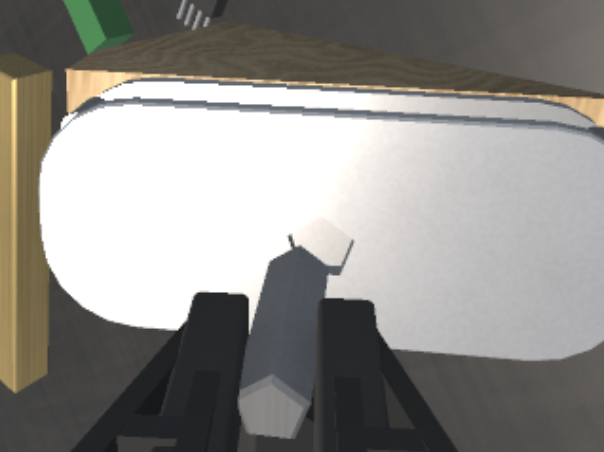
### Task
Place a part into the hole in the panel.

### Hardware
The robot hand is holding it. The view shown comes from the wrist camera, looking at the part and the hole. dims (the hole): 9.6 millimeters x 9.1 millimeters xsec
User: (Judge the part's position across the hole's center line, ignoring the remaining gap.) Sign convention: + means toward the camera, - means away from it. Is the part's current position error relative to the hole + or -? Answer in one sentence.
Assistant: The error is -.

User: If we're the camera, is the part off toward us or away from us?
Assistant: away from us

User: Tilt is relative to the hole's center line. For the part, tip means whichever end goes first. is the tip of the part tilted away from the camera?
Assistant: no

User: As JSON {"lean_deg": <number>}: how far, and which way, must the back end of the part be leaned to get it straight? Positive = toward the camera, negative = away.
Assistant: {"lean_deg": 3}

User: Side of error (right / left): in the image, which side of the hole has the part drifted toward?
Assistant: Left

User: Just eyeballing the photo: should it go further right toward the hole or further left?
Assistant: It should go further right.

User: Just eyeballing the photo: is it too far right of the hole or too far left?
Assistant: It's too far left.
